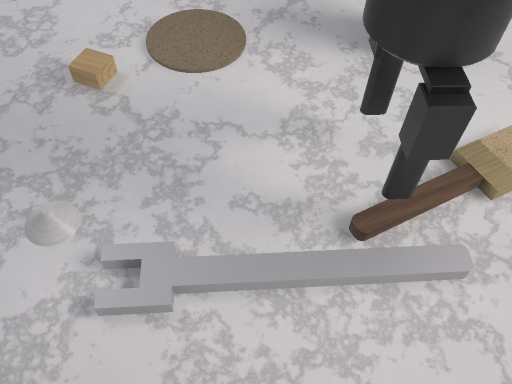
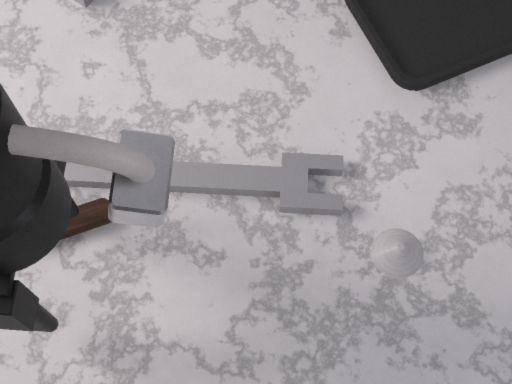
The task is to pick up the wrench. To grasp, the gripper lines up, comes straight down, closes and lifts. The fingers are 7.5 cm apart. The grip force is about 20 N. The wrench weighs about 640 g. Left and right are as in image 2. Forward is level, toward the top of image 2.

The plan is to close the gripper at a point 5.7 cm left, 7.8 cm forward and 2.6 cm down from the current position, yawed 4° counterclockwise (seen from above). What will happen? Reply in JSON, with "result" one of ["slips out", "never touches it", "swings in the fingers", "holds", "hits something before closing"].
{"result": "hits something before closing"}
